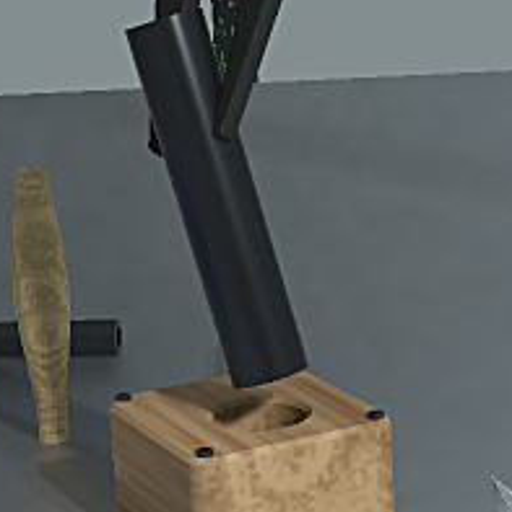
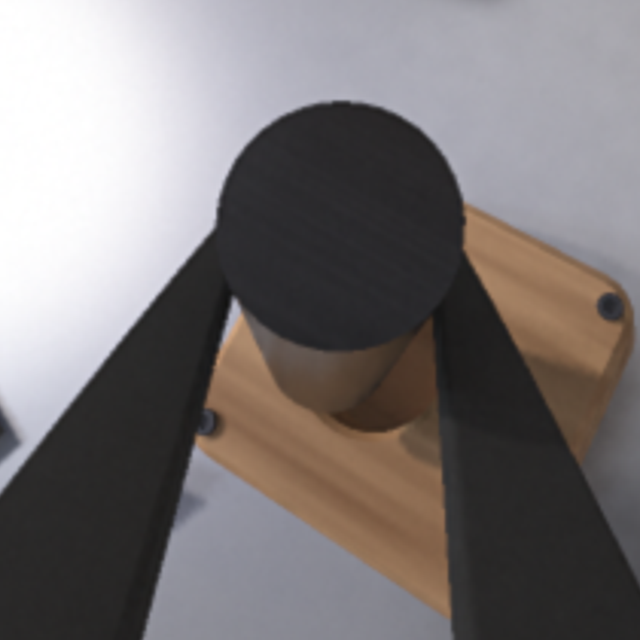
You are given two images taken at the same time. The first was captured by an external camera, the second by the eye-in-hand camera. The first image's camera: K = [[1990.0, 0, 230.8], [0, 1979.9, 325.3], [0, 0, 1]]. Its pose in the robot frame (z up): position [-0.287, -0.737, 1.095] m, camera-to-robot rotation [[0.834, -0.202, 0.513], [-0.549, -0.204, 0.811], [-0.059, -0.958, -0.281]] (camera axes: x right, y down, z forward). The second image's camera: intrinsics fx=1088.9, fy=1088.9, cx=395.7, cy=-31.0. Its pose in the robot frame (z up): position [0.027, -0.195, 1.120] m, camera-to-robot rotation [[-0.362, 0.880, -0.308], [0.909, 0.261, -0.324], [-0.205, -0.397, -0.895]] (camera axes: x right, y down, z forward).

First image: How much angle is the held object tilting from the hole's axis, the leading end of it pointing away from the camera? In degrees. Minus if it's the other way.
-8
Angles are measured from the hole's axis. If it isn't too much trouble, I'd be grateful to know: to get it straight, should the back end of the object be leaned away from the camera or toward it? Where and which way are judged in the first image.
Toward
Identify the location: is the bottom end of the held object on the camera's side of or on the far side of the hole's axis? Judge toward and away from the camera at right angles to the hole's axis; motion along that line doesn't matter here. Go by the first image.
camera's side
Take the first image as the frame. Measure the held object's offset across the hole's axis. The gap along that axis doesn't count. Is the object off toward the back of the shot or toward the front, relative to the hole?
Toward the front
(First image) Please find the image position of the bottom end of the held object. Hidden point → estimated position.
[270, 375]
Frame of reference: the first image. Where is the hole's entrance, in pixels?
[259, 413]
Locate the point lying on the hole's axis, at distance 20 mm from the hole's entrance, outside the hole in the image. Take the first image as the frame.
[255, 351]
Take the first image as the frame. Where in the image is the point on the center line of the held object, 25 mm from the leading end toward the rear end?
[247, 298]
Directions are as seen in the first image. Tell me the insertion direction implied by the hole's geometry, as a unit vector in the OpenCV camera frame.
[0.06, 0.96, 0.28]
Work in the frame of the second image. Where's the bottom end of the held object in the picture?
[329, 344]
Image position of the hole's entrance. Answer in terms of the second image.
[373, 352]
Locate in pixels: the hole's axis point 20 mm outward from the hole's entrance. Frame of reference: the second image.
[348, 343]
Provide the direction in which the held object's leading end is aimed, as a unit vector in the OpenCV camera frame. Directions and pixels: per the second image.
[-0.07, 0.42, 0.91]
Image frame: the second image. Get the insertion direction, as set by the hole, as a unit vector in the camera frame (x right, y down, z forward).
[0.20, 0.40, 0.89]
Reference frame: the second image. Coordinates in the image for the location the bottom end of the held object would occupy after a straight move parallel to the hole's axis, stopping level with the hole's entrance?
[346, 350]
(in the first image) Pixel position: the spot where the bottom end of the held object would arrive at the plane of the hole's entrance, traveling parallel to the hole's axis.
[273, 416]
